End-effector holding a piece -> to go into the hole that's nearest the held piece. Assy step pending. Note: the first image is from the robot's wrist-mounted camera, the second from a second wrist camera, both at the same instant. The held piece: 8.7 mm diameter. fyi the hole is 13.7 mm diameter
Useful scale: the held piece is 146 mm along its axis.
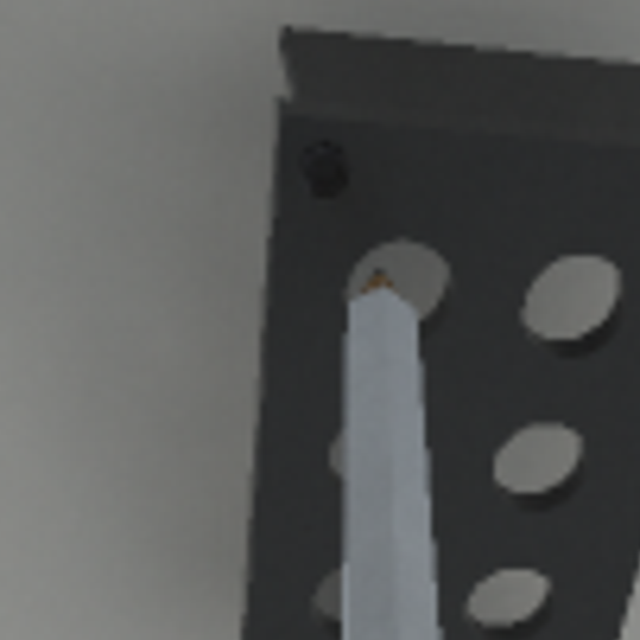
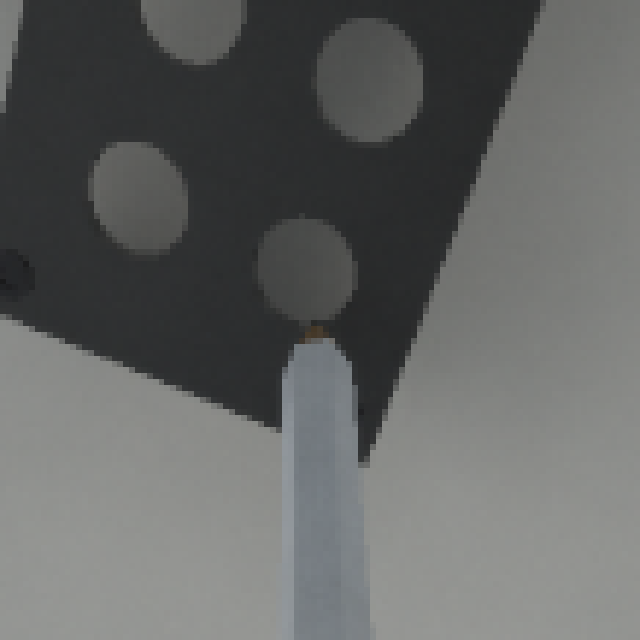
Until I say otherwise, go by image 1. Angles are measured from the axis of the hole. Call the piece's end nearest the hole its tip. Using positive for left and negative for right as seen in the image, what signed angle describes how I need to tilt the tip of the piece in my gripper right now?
5°
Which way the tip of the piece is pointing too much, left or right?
It points too much to the right.
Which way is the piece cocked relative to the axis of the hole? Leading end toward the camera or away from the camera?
Away
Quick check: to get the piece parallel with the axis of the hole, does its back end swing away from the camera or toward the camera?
Away
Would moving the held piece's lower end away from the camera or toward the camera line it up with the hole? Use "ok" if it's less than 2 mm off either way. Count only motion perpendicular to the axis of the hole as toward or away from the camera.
Away
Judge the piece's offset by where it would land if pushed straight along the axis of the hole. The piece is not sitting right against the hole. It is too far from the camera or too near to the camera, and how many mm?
Too near to the camera, by 5.3 mm.
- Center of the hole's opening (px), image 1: [399, 295]
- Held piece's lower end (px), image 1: [379, 273]
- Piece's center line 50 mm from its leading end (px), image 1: [384, 461]
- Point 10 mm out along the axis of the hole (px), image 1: [411, 335]
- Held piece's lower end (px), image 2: [316, 324]
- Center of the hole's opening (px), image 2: [304, 275]
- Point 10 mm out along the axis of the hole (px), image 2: [296, 292]
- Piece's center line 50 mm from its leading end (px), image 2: [321, 499]
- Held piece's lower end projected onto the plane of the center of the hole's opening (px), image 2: [318, 318]
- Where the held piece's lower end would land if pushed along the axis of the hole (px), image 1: [375, 260]
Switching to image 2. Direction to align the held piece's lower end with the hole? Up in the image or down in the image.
Up
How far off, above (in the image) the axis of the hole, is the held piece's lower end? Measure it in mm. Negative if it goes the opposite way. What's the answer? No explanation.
-5.3
